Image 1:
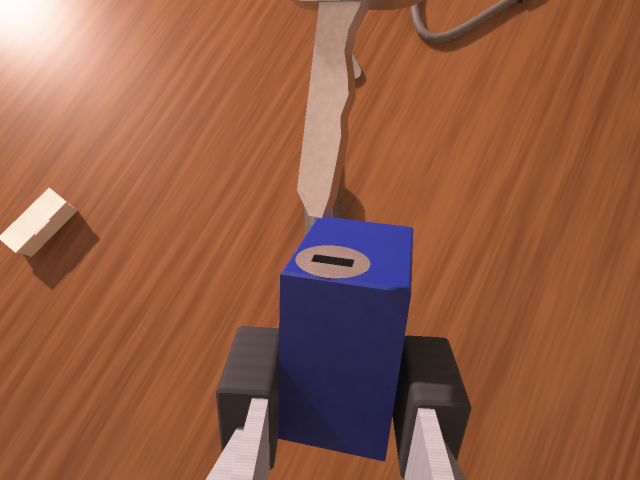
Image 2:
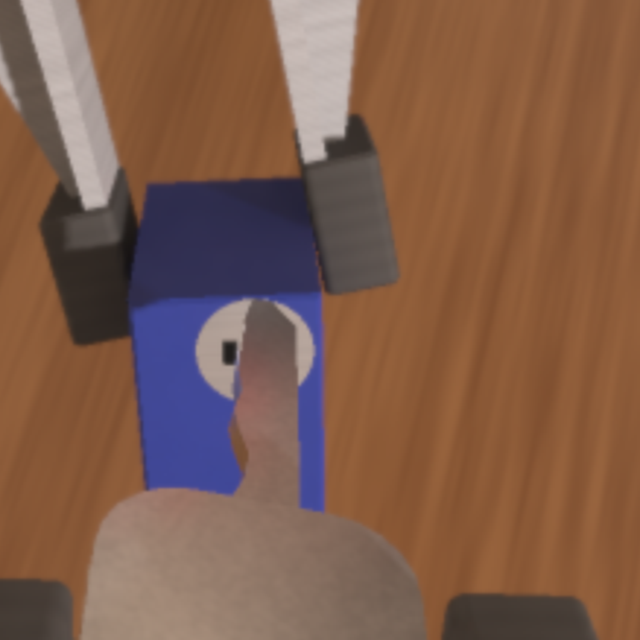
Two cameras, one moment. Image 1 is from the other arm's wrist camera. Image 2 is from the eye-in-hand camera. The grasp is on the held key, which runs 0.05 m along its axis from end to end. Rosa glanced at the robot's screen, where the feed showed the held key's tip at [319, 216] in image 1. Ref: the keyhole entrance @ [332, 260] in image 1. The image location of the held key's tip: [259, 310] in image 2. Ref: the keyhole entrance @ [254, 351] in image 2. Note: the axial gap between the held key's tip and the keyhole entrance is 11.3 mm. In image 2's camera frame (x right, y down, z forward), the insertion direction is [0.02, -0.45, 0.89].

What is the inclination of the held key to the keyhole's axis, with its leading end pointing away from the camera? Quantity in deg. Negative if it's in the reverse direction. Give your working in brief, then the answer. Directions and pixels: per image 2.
Leading end at [259, 310]
30 mm back along its center line: [255, 558]
If it were straight, that would be at [268, 496]
The difference has a component of 66.6 px away from the camera
At about 11.24 px/mm, that's 66.6 / 11.24 = 5.9 mm
Its back end leans asin(5.9 / 30) = 11° that way, so its leading end points toward the camera
So: -11

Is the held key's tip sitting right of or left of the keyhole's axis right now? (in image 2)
Right

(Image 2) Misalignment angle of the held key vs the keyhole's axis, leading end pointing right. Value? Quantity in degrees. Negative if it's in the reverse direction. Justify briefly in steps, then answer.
Leading end at [259, 310]
30 mm back along its center line: [255, 558]
If it were straight, that would be at [268, 496]
The difference has a component of 15.7 px left
At about 13.74 px/mm, that's 15.7 / 13.74 = 1.1 mm
Its back end leans asin(1.1 / 30) = 2° that way, so its leading end points right
So: +2

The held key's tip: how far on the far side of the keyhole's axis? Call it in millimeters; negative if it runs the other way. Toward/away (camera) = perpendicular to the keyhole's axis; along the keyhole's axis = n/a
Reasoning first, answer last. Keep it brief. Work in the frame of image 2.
Image 2: leading end at [259, 310], keyhole at [254, 351]
Image 1: leading end at [319, 216], keyhole at [332, 260]
Let g be the gap along the axis, d the offset away from image 2's camera, and s the offset to the right in image 2
s ≈ 0.7 mm
In image 2 it looks -3.9 mm out along the axis: 0.47 g + 0.88 d = -3.9
In image 1 it looks 5.8 mm out along the axis: 0.9 g + 0.43 d + 0.06 s = 5.8
Solving: g = 11.4 mm, d = -10.5 mm
So: -10.5

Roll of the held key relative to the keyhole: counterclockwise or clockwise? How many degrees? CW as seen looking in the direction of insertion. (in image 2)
15° clockwise

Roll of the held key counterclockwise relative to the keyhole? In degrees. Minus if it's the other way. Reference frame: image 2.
-15

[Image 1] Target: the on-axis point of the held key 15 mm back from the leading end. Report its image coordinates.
[334, 98]

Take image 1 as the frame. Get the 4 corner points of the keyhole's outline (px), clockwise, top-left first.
[314, 254], [354, 259], [352, 267], [310, 261]

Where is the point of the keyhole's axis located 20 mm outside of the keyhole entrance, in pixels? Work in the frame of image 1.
[341, 137]

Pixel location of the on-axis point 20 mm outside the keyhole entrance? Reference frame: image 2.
[258, 456]

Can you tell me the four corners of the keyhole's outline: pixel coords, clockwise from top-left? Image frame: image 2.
[221, 340], [287, 338], [287, 363], [222, 365]

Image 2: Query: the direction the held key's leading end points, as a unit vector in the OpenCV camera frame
[0.05, -0.62, 0.79]

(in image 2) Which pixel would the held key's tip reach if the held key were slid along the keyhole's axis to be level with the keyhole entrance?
[257, 260]

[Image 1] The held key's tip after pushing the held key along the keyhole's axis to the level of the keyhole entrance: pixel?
[315, 290]
